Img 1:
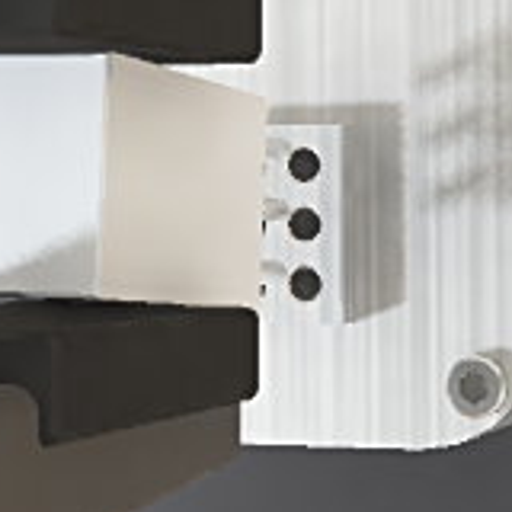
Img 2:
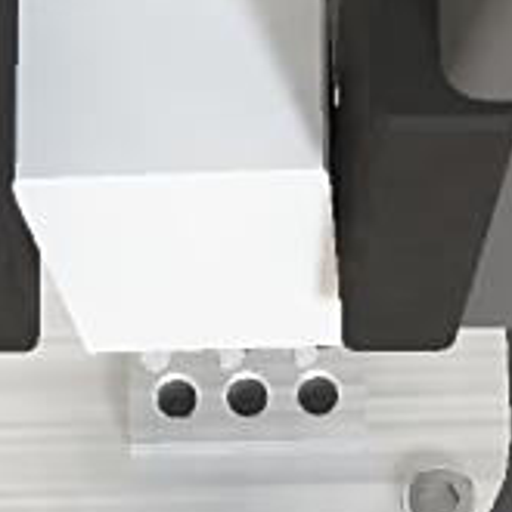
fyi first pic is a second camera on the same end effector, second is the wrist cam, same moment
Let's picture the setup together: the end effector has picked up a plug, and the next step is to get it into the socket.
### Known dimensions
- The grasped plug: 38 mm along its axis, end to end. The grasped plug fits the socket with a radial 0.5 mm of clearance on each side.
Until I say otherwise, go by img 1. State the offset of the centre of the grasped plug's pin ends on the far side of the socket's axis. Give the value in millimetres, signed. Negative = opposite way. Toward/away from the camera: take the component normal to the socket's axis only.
-0.7
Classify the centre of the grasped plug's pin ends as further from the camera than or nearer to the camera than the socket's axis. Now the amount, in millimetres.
Nearer, 0.7 mm
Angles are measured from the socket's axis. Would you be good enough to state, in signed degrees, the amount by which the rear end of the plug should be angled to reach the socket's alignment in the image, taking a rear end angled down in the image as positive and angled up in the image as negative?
+4°
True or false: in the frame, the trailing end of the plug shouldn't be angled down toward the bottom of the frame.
False
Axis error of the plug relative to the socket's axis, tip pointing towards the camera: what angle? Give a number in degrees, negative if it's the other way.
0
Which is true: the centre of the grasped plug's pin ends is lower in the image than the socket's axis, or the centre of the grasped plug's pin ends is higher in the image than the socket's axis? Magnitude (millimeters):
Higher, 1.2 mm
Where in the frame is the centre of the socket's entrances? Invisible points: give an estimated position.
(275, 224)
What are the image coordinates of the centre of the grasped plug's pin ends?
(249, 210)
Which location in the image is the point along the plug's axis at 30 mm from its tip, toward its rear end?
(84, 183)
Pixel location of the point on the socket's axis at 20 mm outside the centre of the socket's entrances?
(179, 228)
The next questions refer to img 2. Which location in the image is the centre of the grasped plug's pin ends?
(228, 320)
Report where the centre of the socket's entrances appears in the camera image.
(246, 362)
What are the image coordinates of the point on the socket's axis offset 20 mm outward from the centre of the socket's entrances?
(246, 263)
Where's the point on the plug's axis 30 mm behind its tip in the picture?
(184, 142)
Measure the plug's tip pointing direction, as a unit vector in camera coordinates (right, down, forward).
[0.08, 0.18, 0.98]
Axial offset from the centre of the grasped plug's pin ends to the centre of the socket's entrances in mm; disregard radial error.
7.3 mm
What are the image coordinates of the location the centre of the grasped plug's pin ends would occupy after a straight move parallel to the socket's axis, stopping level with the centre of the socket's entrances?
(229, 353)
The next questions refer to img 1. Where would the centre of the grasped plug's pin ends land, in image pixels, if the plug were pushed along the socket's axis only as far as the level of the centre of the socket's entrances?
(282, 210)
